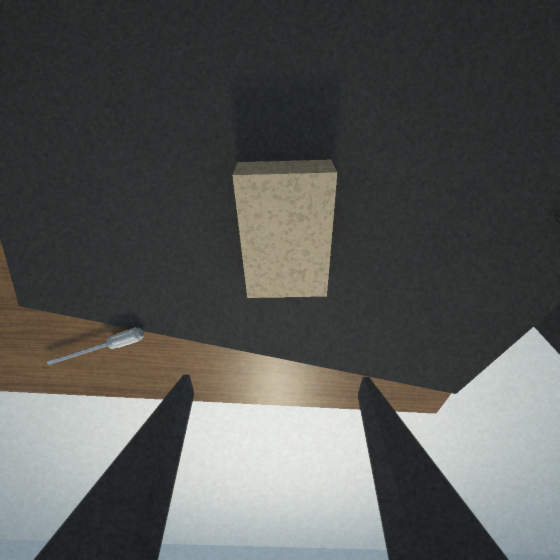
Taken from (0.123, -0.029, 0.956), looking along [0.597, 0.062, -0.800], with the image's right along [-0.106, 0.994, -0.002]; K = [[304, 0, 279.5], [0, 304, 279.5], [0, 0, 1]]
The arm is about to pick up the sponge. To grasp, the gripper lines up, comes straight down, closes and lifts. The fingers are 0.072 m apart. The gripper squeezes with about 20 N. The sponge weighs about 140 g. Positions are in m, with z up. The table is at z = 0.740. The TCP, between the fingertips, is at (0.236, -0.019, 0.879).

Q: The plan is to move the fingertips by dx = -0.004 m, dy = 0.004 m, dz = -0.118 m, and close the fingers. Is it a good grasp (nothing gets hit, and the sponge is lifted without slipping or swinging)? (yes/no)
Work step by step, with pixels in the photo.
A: Open fingertips: (235, 239) and (333, 241)
Their height above the table: 0.021 m
Way in: clear.
The fingers overlap it by 0.007 m from their tips.
Width at the pads: 0.064 m
Once gripped, the pads press on it head-on.
Weight: about 140 g
Center of mass: (285, 234), 0.001 m horizontally from the middle of where it's gripped
The pads can hold that.
Answer: yes

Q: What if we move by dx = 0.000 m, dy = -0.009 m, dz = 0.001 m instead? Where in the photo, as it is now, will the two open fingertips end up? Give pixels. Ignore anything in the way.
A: (170, 384) and (341, 386)

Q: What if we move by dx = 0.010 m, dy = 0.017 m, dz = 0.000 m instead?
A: (230, 398) and (390, 400)

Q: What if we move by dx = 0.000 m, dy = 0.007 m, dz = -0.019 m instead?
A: (215, 350) and (366, 352)

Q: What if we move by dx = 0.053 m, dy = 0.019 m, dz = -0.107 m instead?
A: (251, 308) and (339, 309)

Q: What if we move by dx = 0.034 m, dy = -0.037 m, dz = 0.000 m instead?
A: (119, 419) and (267, 421)

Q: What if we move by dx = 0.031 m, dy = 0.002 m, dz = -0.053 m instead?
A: (218, 339) and (333, 341)

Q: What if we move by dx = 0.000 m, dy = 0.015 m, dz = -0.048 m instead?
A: (239, 310) and (369, 311)

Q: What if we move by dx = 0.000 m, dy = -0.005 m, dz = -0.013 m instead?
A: (188, 357) and (344, 359)
